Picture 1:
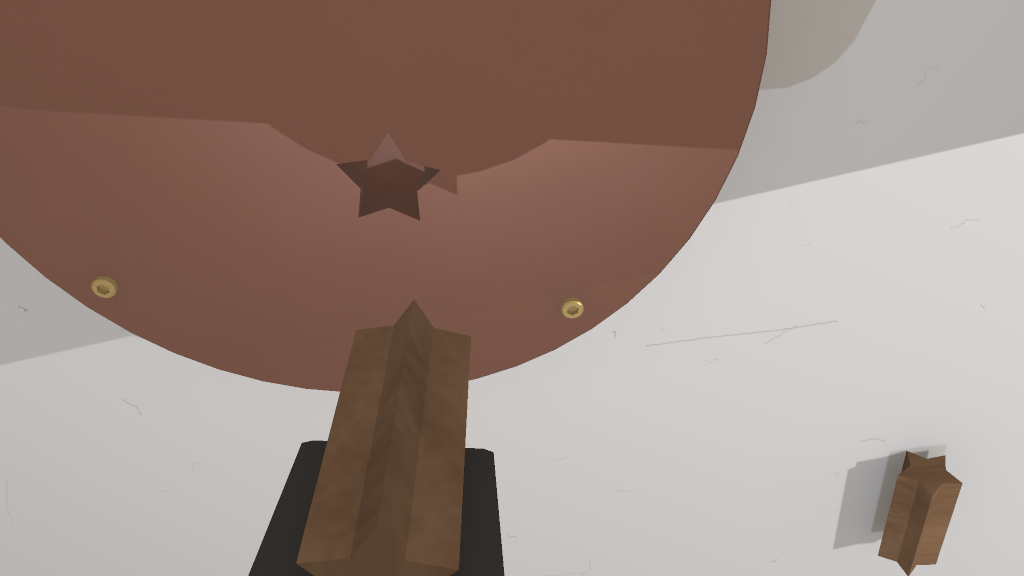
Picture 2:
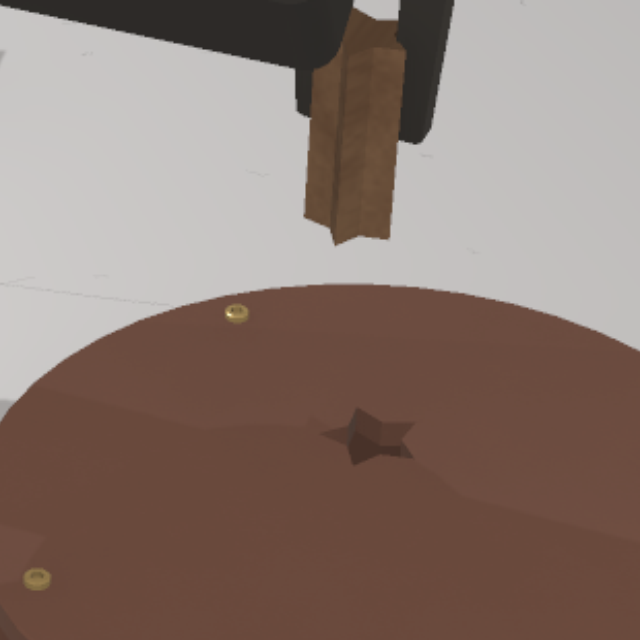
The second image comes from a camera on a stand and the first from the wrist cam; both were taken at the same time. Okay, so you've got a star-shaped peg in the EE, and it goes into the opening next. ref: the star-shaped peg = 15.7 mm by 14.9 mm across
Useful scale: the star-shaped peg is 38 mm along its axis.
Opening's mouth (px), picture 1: [388, 182]
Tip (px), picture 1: [413, 347]
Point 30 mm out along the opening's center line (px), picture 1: [369, 281]
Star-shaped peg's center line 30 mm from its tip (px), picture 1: [387, 521]
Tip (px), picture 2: [351, 221]
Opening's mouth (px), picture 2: [371, 437]
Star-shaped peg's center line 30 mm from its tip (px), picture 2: [363, 71]
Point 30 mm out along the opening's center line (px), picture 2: [382, 295]
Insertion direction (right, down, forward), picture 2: [-0.04, 0.79, 0.61]
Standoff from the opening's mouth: 42 mm
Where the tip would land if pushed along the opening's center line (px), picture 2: [337, 421]
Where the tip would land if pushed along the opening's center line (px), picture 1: [429, 194]
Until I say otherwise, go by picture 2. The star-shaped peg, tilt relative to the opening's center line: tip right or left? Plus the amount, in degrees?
0°
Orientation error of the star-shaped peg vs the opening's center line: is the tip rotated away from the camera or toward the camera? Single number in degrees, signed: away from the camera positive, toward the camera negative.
3
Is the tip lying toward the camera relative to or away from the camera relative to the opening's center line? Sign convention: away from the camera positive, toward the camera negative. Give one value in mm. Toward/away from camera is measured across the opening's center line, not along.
4
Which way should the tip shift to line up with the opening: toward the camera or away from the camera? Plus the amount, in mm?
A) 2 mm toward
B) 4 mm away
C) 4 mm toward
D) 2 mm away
C
